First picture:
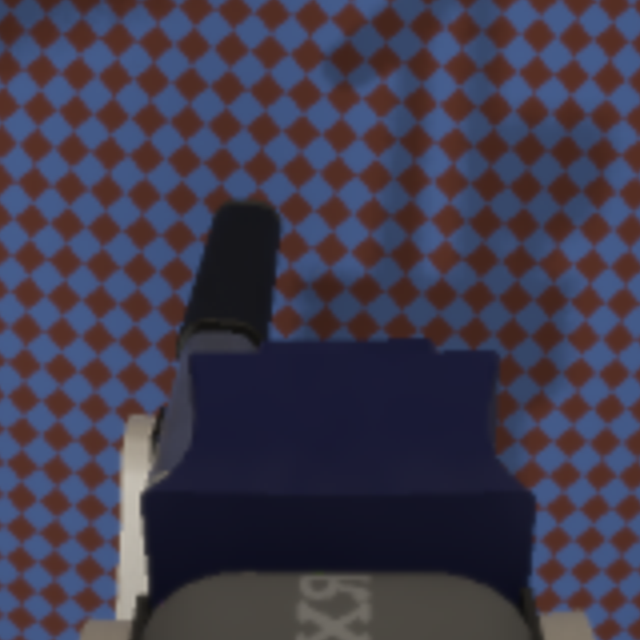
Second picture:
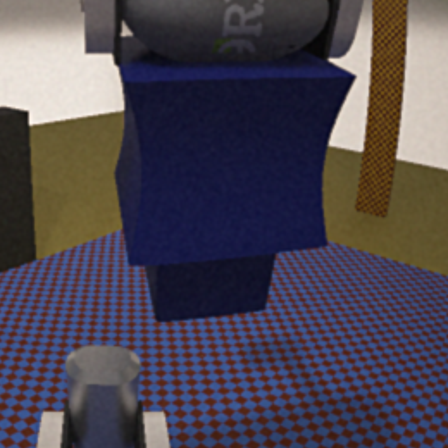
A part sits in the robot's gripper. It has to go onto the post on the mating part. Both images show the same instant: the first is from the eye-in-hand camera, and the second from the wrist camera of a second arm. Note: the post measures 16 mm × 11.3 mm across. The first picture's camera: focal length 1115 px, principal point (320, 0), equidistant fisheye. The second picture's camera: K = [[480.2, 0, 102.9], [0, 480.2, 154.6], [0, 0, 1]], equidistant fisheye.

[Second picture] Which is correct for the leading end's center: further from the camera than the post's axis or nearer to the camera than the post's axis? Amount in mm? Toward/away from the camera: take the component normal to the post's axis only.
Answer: 25 mm further
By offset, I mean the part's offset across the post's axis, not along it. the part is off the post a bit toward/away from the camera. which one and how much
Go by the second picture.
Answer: away, 25 mm
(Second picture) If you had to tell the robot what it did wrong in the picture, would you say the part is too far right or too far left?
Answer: I'd say it's too far right.
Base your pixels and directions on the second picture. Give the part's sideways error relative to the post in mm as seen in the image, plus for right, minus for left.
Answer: +21 mm
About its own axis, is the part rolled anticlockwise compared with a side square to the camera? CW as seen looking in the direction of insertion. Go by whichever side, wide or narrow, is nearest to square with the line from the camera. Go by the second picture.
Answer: Yes
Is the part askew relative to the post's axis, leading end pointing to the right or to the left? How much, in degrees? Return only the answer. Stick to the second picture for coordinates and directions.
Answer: 2° right
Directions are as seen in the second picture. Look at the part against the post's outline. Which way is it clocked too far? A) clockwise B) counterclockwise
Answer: B
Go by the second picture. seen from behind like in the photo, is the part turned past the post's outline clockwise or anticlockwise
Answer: anticlockwise
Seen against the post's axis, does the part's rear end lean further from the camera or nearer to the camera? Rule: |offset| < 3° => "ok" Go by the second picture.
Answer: ok
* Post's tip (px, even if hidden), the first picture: (189, 507)
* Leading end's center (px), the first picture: (347, 403)
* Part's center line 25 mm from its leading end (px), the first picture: (344, 488)
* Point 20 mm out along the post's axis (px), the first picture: (175, 578)
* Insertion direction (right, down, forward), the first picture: [0.00, -0.12, 0.99]
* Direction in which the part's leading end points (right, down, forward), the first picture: [0.04, -0.12, 0.99]
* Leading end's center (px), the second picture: (203, 288)
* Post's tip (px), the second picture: (102, 358)
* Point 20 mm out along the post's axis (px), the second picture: (102, 287)
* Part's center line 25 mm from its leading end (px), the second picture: (210, 200)
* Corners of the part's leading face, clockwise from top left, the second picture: (144, 266), (241, 257), (267, 311), (155, 324)
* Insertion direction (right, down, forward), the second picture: [0.00, 0.91, 0.41]
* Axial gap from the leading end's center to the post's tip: 1 mm
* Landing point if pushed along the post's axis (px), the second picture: (202, 291)
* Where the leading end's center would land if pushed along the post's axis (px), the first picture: (347, 399)
